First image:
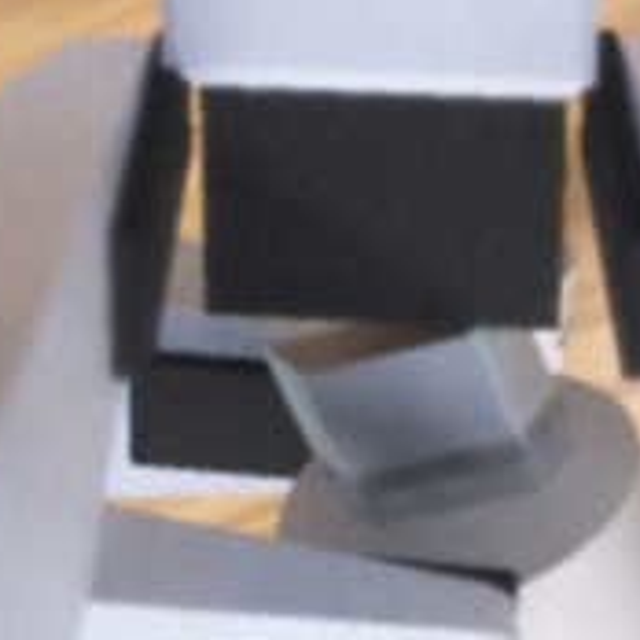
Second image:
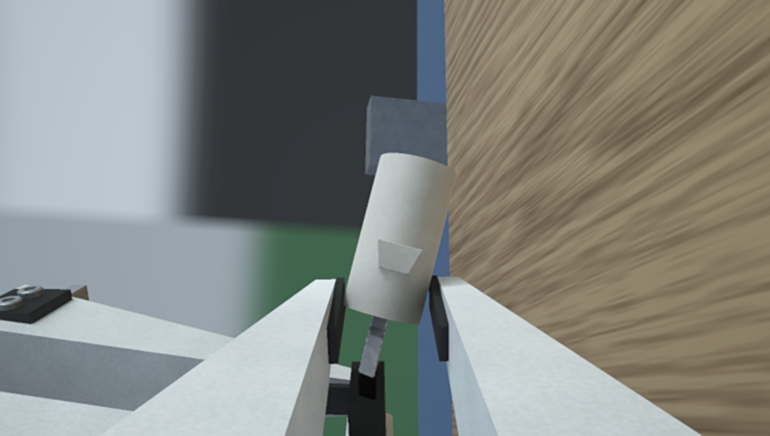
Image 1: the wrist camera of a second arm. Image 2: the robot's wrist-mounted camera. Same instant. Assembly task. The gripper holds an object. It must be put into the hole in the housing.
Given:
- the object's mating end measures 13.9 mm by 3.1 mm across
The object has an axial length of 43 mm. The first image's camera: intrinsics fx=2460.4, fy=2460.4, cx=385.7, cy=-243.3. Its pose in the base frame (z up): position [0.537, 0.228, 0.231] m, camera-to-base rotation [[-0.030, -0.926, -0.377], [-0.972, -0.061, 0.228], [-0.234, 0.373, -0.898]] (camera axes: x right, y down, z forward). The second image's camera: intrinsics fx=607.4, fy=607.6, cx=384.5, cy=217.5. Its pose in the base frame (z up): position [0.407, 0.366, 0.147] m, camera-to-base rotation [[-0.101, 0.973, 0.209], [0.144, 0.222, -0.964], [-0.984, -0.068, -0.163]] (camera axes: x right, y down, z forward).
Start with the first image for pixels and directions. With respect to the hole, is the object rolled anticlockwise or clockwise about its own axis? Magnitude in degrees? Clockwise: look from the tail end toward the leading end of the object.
clockwise, 2°
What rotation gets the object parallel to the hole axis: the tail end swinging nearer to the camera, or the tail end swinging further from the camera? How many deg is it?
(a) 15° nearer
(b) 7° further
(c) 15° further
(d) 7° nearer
a
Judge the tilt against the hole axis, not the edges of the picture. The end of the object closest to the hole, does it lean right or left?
It leans left.
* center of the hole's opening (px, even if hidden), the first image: [387, 290]
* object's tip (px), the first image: [385, 335]
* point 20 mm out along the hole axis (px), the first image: [387, 631]
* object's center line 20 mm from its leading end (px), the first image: [505, 592]
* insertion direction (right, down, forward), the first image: [0.00, -0.97, -0.26]
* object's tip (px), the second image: [366, 370]
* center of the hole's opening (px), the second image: [367, 381]
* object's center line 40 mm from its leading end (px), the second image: [415, 178]
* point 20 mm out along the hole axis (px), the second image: [364, 287]
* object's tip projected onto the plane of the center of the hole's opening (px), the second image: [367, 381]
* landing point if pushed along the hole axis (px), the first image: [385, 290]
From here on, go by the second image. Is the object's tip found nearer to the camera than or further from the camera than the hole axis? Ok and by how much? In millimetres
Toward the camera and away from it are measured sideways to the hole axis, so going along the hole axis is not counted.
0 mm
